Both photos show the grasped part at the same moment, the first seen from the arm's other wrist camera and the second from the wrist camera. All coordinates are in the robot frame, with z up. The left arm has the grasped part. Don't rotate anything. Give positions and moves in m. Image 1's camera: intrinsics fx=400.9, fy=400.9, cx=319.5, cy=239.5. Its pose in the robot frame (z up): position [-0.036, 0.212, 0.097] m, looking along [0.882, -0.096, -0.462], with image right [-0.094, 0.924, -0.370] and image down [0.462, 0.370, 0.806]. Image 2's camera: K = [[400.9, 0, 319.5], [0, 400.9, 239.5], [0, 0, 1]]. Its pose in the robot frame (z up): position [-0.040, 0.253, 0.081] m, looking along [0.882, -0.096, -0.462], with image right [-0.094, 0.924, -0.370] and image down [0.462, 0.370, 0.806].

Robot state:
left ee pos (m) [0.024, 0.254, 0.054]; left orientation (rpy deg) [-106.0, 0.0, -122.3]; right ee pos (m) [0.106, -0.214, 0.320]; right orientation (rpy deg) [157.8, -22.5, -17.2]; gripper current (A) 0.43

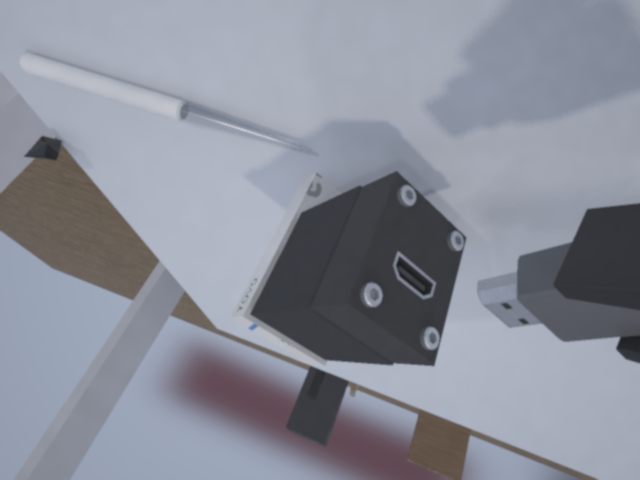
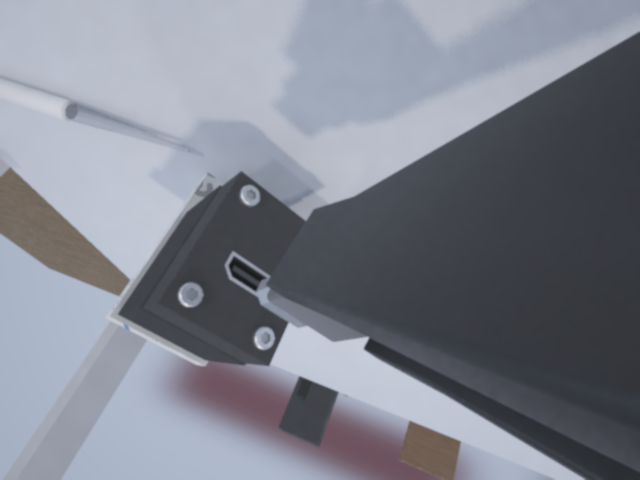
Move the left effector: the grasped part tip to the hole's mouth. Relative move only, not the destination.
[0.022, -0.014, -0.011]
